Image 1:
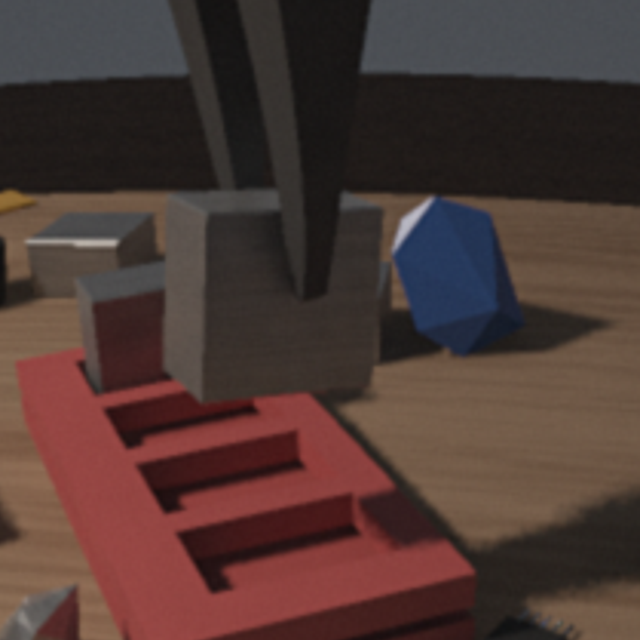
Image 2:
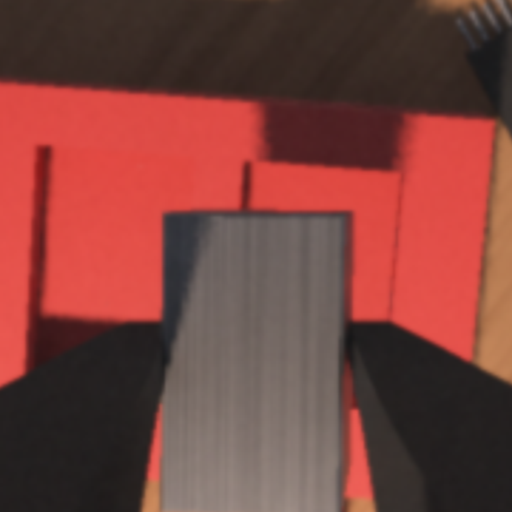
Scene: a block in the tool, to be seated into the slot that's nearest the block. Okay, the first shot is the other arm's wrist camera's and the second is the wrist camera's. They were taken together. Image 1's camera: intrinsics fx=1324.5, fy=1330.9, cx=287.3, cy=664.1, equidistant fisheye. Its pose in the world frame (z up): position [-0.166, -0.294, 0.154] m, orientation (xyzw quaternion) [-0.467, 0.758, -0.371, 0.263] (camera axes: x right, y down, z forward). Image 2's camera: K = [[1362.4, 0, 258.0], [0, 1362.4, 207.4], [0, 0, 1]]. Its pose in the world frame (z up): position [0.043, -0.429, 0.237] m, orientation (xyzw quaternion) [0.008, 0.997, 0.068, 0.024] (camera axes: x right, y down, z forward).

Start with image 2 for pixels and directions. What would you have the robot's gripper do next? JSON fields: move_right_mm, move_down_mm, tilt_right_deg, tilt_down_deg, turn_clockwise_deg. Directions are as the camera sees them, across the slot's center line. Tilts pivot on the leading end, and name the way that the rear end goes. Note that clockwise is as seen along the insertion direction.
{"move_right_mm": 4.8, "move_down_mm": 0.0, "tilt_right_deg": 3, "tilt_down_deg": 7, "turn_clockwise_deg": 4}
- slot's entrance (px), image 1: [286, 540]
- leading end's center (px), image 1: [266, 379]
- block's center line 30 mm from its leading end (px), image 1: [273, 226]
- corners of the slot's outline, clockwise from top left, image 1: [174, 532], [352, 491], [402, 549], [211, 595]
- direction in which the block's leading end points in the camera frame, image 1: [-0.04, 0.86, 0.50]
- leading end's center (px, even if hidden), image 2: [277, 334]
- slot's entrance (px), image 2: [313, 287]
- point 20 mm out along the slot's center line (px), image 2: [312, 313]
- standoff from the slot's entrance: 33 mm
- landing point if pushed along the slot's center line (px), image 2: [284, 287]
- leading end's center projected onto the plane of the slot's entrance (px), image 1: [276, 529]
